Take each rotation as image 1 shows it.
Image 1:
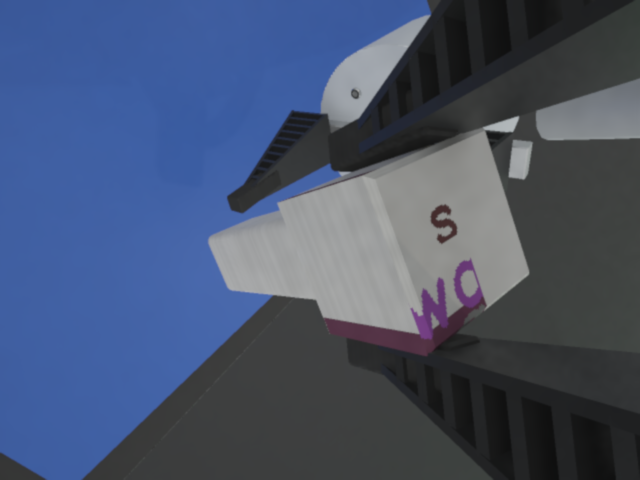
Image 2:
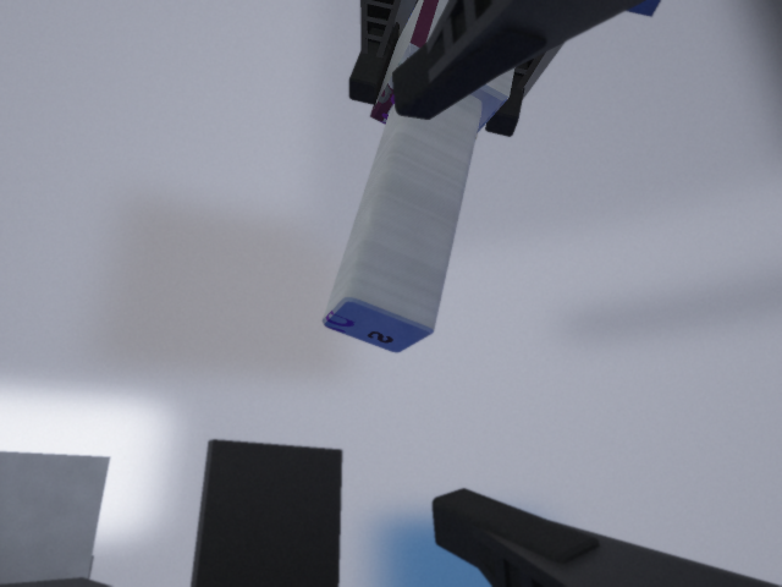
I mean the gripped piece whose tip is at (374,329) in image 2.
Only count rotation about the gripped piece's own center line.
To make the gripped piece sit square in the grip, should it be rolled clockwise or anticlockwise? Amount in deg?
19° clockwise
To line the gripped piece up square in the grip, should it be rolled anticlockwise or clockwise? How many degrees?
19° clockwise
